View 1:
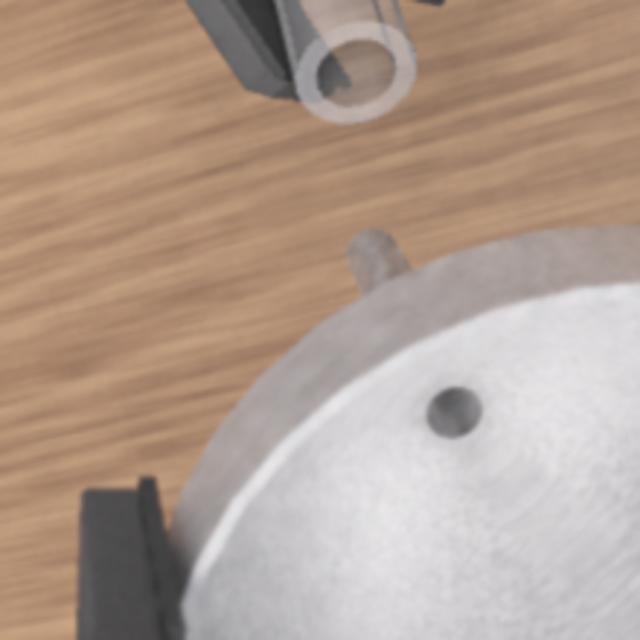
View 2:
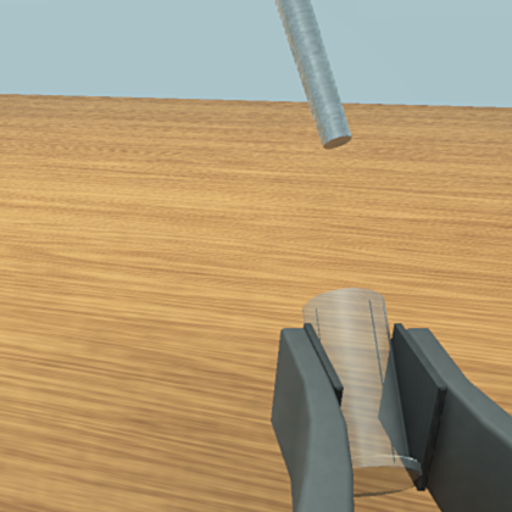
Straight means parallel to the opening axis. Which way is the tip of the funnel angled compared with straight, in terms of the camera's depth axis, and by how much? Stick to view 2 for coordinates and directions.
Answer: Away from the camera, 17°

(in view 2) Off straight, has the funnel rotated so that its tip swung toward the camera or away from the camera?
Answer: Away from the camera

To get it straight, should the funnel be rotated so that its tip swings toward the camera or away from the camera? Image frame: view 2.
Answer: Toward the camera

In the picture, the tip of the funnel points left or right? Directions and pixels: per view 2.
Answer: right

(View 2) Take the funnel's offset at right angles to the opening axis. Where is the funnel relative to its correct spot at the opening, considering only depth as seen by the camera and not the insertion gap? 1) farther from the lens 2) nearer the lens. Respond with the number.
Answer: 2

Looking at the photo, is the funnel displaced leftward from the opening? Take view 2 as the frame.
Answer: No

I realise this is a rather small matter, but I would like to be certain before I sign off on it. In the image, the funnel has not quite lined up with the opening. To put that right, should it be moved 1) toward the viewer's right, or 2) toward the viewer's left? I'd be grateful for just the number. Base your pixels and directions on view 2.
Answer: 2
